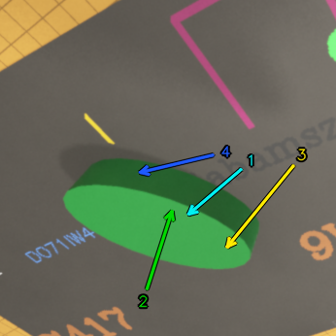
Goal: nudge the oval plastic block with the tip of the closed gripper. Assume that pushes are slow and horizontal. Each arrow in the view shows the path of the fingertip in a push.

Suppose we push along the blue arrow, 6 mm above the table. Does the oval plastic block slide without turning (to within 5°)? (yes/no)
no

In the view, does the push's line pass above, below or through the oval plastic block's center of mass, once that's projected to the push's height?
Above it

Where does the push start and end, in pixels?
From (212, 155) to (140, 172)
